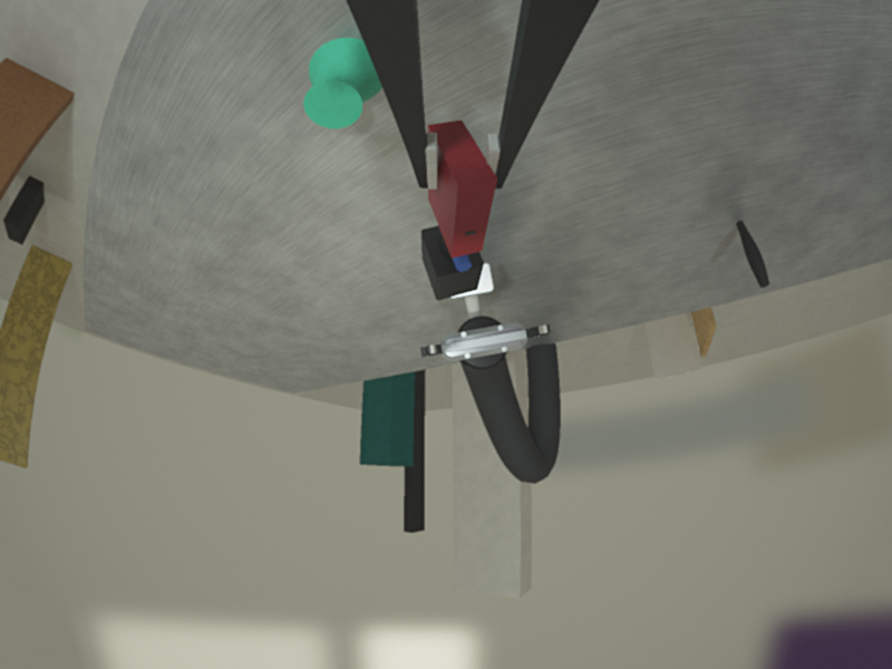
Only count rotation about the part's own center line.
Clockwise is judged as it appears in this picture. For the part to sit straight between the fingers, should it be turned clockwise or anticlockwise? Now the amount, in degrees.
clockwise, 17.8°
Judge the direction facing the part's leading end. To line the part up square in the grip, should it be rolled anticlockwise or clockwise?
anticlockwise
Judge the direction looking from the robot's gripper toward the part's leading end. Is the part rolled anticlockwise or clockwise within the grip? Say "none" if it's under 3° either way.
anticlockwise
